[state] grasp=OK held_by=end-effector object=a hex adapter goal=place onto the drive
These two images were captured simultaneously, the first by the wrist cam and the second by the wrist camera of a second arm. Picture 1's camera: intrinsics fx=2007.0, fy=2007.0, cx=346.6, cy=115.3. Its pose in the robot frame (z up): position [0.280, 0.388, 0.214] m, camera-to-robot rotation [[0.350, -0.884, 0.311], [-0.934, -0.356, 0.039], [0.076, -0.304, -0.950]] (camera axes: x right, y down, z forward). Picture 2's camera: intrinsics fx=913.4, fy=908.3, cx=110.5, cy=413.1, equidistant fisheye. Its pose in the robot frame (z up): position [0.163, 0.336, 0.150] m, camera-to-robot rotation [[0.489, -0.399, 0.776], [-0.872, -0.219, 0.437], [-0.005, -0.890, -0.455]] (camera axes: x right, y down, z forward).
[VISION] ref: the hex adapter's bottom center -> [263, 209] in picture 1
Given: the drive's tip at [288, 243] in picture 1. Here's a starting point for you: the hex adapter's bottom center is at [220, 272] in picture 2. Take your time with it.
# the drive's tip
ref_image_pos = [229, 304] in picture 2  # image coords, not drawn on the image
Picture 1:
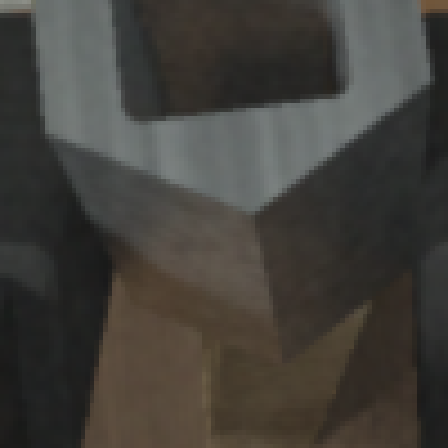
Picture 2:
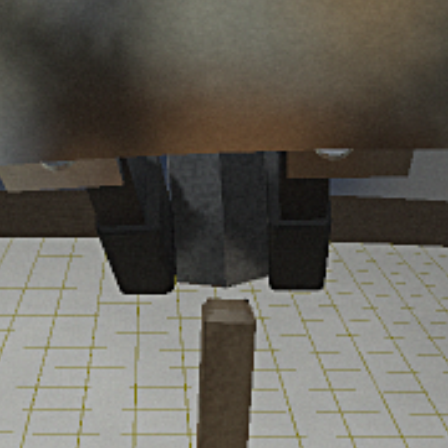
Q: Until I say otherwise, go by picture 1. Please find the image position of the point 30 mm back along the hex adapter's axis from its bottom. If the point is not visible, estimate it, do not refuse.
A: [232, 38]

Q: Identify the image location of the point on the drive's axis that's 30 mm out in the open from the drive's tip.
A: [318, 92]

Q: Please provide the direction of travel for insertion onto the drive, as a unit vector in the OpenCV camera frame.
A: [-0.08, 0.30, 0.95]

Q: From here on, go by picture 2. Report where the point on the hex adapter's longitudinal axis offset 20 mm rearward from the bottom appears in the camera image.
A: [215, 165]

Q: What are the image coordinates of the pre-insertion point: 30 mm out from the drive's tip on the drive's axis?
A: [235, 145]

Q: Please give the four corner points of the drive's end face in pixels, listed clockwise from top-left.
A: [206, 297], [247, 297], [252, 312], [209, 311]

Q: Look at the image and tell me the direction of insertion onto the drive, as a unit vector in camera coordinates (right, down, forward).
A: [0.00, 0.89, 0.46]

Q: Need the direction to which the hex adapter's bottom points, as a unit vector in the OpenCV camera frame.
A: [0.09, 0.89, 0.44]

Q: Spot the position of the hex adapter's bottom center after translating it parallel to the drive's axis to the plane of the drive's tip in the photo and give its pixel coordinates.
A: [219, 302]

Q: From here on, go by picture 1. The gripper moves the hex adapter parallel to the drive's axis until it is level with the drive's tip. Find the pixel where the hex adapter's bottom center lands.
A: [260, 234]

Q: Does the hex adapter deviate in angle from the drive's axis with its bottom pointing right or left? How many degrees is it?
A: right, 5°

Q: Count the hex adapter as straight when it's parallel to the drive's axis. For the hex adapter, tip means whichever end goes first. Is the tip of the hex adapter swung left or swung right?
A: It's swung right.

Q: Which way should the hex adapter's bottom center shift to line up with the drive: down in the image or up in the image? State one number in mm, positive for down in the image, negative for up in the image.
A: +1

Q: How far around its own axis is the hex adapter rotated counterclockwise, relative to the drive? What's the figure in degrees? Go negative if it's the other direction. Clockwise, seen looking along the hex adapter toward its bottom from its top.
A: +1

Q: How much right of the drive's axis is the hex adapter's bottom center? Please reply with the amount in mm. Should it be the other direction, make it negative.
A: -2

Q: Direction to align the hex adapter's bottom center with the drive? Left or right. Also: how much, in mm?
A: right, 2 mm
